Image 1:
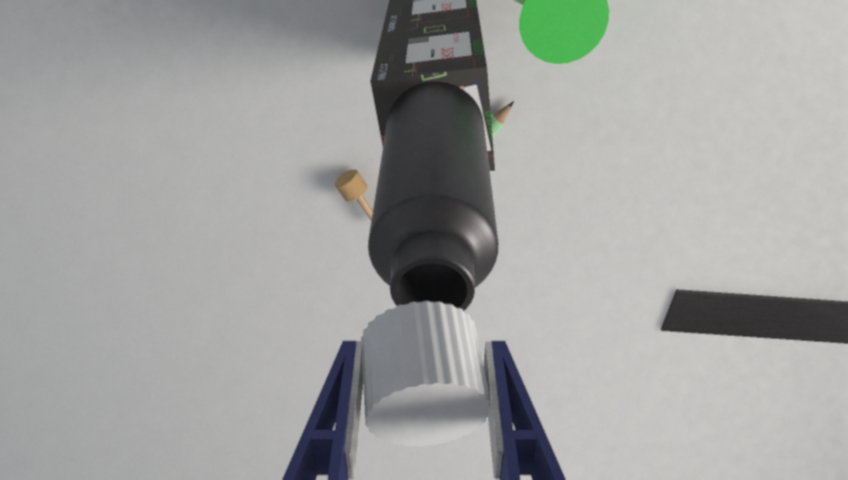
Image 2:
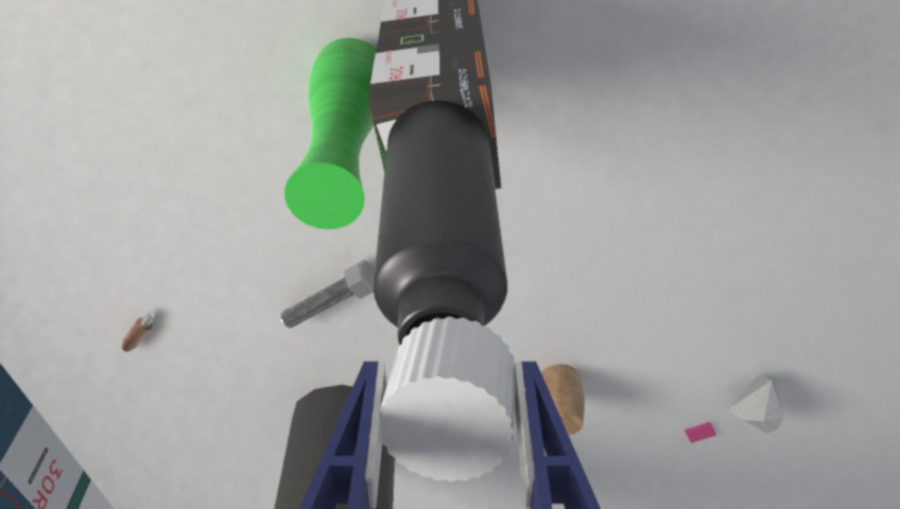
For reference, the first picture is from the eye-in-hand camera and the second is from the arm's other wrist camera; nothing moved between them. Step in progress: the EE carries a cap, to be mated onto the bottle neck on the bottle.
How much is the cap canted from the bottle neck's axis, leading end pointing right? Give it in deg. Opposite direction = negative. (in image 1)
-8
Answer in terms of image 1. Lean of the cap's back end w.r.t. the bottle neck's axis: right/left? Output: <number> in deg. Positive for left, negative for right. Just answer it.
-8
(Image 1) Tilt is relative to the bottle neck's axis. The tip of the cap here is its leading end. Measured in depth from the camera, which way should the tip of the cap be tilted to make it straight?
Away from the camera
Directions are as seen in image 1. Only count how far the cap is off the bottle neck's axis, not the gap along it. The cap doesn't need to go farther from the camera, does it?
No, it doesn't.
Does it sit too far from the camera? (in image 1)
Yes.
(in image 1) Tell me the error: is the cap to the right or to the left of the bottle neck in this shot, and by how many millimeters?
To the left, 2.6 millimeters
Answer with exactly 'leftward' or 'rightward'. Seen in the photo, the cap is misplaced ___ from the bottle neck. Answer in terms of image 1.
leftward
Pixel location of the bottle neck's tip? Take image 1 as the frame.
(432, 291)
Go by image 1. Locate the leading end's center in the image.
(418, 337)
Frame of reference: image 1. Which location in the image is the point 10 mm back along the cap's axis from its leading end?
(423, 378)
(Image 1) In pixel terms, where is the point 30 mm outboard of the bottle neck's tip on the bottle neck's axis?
(430, 397)
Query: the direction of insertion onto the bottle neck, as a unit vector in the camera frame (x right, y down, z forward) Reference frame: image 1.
[0.02, -0.58, 0.81]
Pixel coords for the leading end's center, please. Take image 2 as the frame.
(455, 368)
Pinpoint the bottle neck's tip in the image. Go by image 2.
(441, 338)
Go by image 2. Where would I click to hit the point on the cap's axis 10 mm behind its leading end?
(450, 400)
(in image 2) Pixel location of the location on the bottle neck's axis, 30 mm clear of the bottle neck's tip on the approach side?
(443, 458)
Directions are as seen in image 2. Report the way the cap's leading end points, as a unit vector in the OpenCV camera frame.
[0.11, -0.46, 0.88]
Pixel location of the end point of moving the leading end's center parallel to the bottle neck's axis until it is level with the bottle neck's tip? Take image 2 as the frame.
(453, 328)
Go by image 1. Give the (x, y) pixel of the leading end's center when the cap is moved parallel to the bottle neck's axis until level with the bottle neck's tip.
(420, 301)
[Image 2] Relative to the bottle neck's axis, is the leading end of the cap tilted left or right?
right
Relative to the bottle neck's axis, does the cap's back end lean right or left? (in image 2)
left
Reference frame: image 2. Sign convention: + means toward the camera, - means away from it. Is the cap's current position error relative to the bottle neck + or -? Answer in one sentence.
The error is +.
